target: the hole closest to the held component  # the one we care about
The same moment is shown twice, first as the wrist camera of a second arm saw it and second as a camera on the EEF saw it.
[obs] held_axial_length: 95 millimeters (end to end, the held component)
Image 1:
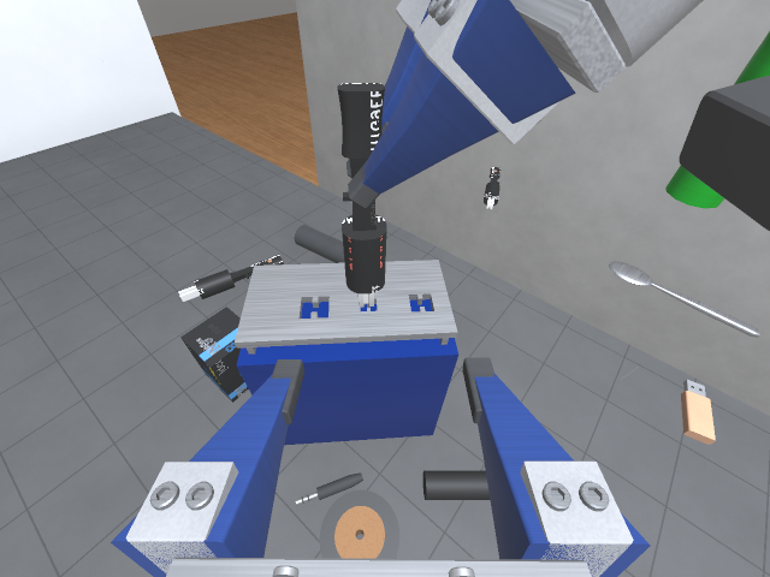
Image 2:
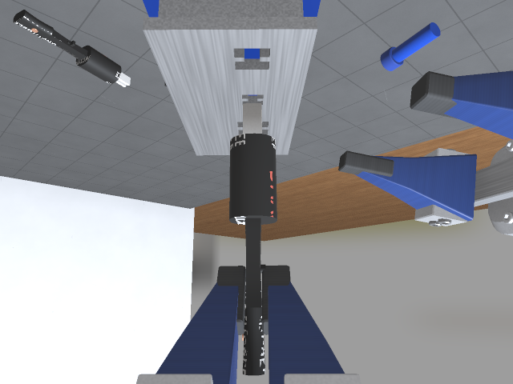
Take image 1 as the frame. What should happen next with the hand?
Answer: Twist the held component 2.1 degrees clockwise, as seen from its back end. Shift the held component 1 mm to the right. Then slide it straight in.
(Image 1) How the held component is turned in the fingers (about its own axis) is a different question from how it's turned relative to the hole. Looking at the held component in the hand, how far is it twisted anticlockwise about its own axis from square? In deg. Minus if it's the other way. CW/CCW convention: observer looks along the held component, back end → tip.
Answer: 0.0
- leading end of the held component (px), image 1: (365, 301)
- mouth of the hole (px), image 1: (368, 304)
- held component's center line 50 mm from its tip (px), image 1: (364, 215)
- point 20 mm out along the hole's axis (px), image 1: (368, 275)
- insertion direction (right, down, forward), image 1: [-0.02, 0.68, 0.73]
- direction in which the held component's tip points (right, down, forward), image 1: [-0.02, 0.68, 0.73]
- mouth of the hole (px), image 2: (252, 100)
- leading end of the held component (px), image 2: (252, 107)
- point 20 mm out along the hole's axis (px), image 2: (252, 147)
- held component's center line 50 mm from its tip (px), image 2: (253, 234)
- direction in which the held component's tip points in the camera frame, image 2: [-0.01, -0.97, 0.26]
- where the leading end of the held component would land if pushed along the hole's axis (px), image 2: (252, 101)
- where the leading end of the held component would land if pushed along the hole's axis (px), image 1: (366, 305)
